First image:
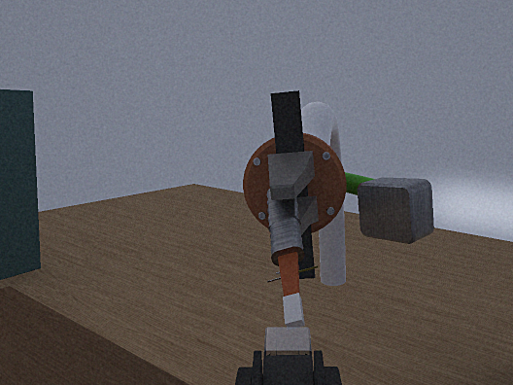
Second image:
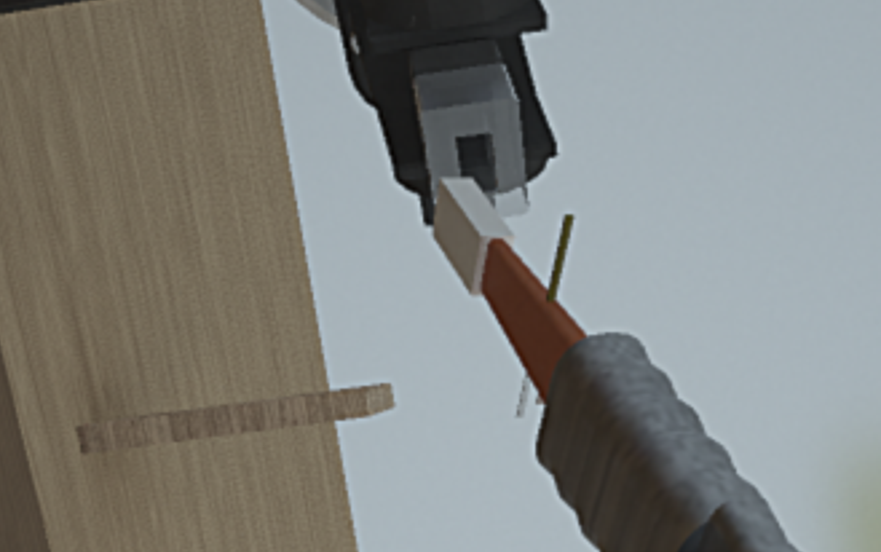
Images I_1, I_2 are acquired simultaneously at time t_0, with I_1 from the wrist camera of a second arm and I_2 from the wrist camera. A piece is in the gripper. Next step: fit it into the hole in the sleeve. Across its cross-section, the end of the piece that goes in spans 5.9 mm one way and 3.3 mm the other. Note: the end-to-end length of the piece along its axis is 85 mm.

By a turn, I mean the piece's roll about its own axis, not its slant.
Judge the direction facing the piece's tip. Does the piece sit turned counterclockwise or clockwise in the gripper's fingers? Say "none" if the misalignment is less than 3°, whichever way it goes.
counterclockwise

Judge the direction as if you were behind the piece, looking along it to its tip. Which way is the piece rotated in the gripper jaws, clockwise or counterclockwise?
clockwise

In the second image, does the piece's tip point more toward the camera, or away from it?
away

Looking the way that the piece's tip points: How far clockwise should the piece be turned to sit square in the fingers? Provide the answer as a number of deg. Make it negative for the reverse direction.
-13

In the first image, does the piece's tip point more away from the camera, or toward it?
toward

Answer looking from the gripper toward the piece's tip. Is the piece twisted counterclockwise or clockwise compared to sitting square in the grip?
clockwise
